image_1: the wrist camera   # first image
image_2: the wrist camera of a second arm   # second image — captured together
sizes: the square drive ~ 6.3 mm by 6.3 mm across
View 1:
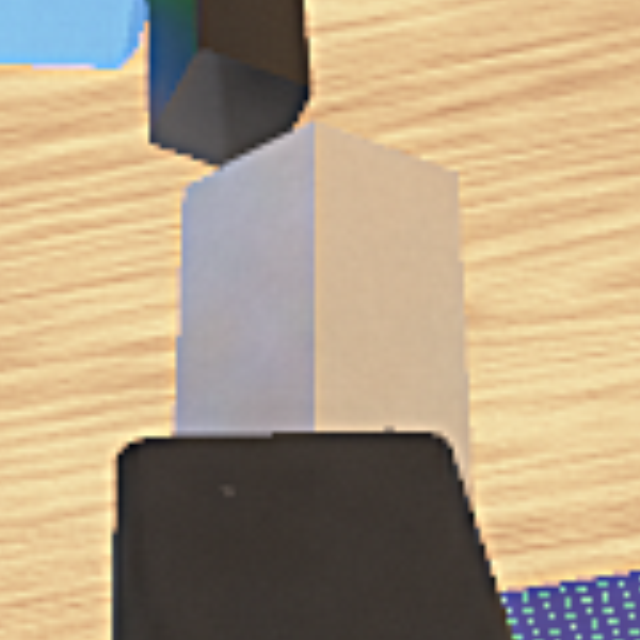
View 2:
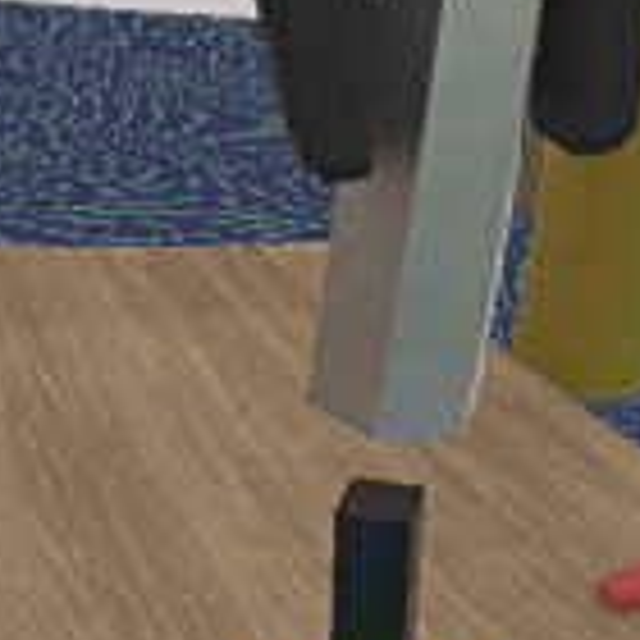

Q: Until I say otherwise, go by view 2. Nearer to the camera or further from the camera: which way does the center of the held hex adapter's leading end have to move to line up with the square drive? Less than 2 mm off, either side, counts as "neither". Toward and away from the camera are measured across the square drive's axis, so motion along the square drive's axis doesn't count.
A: Nearer
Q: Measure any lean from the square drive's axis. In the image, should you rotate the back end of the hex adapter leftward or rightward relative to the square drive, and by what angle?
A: Leftward, 6.1°
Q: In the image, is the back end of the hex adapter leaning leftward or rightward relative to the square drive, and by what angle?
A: Rightward, 6.1°
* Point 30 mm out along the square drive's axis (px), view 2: [395, 165]
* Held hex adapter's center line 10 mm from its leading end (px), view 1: [325, 384]
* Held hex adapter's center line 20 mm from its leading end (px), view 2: [429, 188]
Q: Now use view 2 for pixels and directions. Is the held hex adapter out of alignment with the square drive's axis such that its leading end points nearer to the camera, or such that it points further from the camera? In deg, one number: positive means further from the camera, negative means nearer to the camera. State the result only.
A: +1.5
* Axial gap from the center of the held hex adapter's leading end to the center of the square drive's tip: 7.1 mm
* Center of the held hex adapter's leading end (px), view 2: [392, 403]
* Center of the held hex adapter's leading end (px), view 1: [325, 231]
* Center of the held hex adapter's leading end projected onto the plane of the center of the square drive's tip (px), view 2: [389, 472]
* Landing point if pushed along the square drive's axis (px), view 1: [316, 141]
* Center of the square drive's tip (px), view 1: [230, 116]
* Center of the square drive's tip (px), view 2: [380, 499]
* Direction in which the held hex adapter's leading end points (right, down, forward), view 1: [0.03, -0.75, 0.66]
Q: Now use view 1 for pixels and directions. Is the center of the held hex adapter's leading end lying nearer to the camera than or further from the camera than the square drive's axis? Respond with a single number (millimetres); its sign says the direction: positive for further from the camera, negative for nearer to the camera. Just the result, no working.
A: +2.0
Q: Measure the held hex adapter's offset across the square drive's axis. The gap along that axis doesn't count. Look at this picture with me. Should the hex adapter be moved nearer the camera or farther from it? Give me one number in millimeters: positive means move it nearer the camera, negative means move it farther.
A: +2.0 mm
